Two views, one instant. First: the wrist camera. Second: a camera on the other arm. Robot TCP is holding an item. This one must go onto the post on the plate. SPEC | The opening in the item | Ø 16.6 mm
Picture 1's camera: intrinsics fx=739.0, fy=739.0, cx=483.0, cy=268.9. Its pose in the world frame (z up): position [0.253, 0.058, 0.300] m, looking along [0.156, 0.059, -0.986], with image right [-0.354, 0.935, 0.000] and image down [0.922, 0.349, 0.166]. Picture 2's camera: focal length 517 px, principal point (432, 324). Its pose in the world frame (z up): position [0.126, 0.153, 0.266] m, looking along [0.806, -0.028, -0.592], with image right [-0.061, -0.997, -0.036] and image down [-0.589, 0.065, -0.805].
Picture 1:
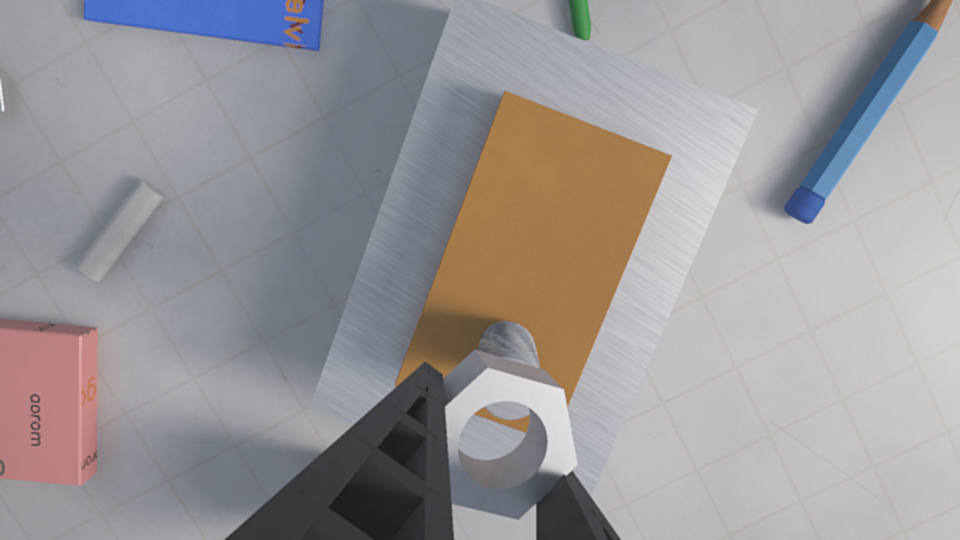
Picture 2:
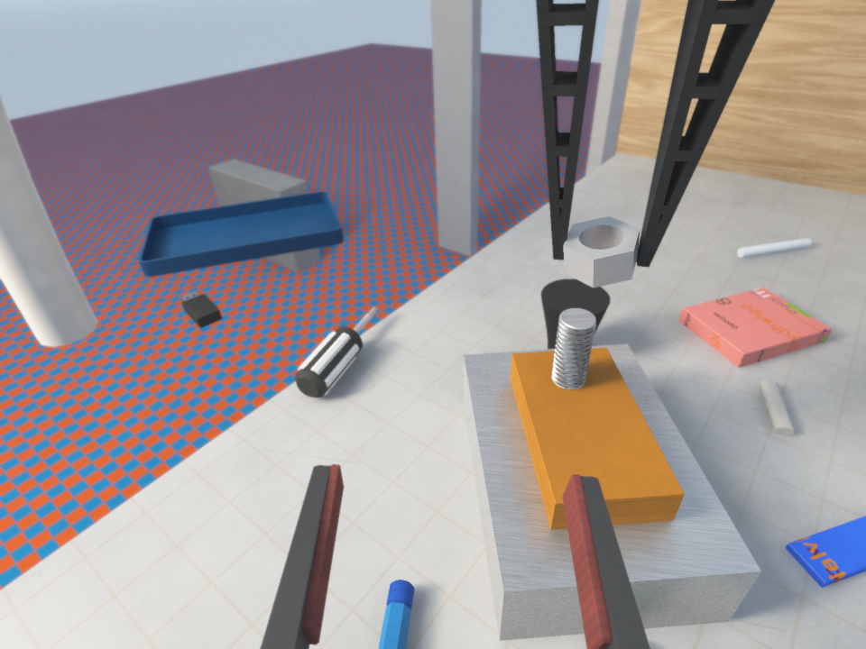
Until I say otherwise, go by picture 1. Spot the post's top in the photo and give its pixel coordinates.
(510, 389)

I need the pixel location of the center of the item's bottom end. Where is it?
(488, 420)

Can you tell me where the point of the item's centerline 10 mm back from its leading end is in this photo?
(499, 438)

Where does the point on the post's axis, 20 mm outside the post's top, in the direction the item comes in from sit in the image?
(514, 420)

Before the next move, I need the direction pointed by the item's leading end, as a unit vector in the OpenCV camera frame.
[-0.18, -0.14, 0.97]

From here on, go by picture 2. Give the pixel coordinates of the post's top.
(578, 317)

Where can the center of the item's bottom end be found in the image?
(600, 265)

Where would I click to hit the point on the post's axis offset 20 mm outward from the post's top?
(584, 277)

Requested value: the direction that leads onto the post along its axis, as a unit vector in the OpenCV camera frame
[0.04, 0.81, 0.59]

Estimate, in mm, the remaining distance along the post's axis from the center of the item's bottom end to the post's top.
25.5 mm

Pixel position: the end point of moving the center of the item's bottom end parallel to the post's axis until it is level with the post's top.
(591, 317)

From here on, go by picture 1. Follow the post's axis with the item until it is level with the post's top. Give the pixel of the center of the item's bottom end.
(488, 379)

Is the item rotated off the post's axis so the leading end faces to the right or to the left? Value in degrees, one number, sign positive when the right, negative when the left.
-11

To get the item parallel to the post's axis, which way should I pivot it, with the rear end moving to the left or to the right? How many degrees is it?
11° left

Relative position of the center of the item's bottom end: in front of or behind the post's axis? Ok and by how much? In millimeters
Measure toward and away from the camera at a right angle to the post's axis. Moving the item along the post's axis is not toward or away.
2.6 mm in front

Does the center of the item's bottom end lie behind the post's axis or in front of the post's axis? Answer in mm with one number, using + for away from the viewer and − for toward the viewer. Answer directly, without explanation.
-2.6
